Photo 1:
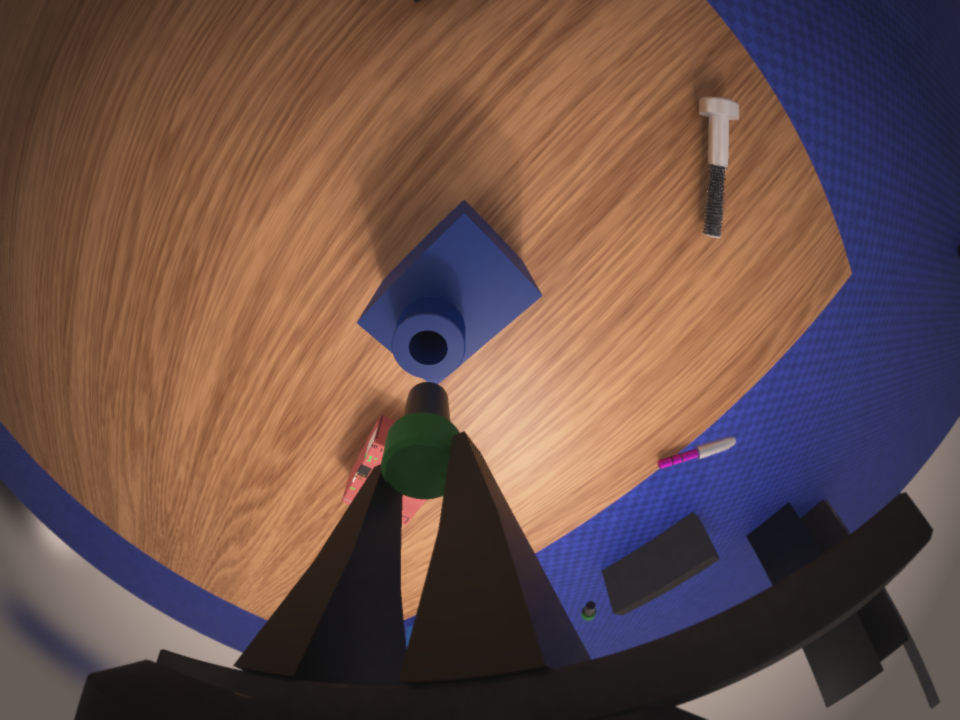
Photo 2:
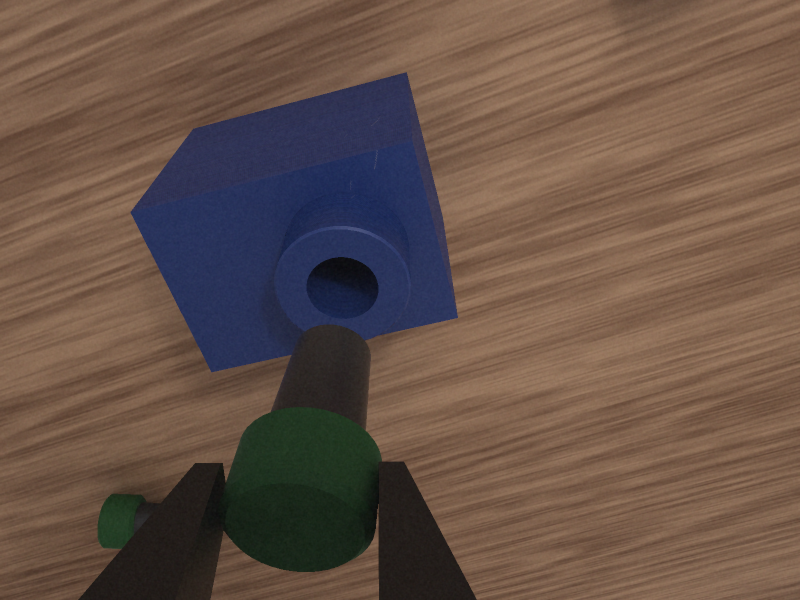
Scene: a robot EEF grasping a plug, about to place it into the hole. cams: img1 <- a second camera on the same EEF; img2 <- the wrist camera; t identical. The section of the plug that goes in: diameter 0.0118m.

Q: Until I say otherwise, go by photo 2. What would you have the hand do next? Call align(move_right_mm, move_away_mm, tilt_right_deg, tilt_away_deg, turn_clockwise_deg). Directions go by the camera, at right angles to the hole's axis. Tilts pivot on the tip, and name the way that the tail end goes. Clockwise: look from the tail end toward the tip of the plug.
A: align(0.4, 3.2, 3, -4, 0)
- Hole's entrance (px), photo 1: (428, 348)
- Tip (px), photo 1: (427, 399)
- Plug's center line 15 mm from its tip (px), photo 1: (425, 434)
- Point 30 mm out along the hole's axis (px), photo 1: (418, 407)
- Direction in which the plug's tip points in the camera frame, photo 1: [-0.08, -0.42, 0.90]
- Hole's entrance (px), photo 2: (342, 288)
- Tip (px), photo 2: (332, 355)
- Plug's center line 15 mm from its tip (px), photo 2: (315, 435)
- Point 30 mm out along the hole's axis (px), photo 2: (329, 407)
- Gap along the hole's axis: 23 mm
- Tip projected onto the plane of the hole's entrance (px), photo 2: (342, 271)
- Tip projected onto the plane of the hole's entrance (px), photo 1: (433, 356)
